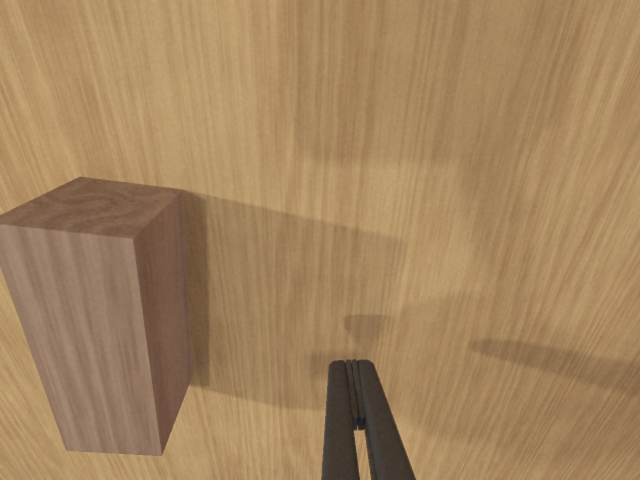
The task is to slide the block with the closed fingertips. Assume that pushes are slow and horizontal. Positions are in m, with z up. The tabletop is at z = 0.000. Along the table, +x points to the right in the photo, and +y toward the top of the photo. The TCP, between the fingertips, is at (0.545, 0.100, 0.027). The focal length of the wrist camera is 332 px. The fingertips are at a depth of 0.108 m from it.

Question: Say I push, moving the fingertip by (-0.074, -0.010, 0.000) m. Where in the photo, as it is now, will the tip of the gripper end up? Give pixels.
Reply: (128, 390)

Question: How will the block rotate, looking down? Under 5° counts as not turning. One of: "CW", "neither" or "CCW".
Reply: CW

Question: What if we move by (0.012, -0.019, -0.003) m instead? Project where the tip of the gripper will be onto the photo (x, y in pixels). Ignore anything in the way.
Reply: (382, 396)

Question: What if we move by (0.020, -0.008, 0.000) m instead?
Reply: (409, 381)

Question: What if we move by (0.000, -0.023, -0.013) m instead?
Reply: (345, 380)

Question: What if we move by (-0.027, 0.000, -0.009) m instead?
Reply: (269, 345)
